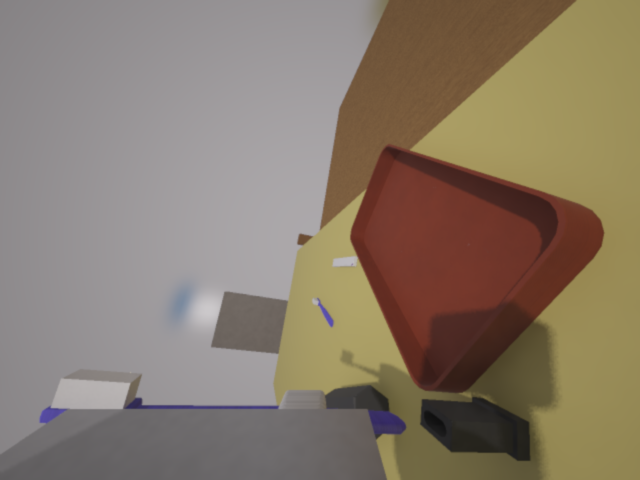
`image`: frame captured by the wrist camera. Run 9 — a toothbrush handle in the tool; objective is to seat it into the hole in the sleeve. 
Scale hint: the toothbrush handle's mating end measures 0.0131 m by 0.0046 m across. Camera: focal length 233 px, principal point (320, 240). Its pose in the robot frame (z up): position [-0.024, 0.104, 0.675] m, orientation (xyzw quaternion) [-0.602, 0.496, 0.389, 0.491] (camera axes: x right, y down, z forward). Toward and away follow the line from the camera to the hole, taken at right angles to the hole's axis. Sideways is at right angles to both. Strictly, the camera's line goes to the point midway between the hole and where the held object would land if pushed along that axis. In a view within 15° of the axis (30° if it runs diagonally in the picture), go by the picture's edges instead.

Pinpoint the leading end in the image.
(401, 422)

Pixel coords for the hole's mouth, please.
(434, 422)

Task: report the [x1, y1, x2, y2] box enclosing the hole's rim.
[423, 409, 446, 437]

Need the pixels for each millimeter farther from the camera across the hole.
1.4

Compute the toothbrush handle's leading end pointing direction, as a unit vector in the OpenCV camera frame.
[0.96, 0.20, 0.21]

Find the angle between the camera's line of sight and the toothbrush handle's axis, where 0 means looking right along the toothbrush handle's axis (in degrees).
58

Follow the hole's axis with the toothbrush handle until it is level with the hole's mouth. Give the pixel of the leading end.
(435, 424)

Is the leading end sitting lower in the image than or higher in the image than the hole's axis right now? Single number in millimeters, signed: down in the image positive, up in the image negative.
0

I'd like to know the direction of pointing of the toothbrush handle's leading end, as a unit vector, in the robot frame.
[0.00, -0.01, -1.00]

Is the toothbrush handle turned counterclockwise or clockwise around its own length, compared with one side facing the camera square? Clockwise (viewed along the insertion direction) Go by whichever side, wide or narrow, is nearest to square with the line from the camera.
Clockwise

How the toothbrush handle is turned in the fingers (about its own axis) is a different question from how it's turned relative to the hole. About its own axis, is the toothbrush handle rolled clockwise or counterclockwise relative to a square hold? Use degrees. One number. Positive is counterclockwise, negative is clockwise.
10

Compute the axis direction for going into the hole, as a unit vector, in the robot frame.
[0.00, 0.00, -1.00]

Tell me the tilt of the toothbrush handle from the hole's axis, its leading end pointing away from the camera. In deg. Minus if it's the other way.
0

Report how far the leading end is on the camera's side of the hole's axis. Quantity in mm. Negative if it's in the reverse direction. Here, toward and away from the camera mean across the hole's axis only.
1

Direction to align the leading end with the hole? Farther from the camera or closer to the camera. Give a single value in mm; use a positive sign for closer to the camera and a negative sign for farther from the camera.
-1

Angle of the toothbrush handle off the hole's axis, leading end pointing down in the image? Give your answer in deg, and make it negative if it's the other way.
0

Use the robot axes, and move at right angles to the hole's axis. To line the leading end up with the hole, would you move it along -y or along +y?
+y

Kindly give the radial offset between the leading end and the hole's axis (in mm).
1
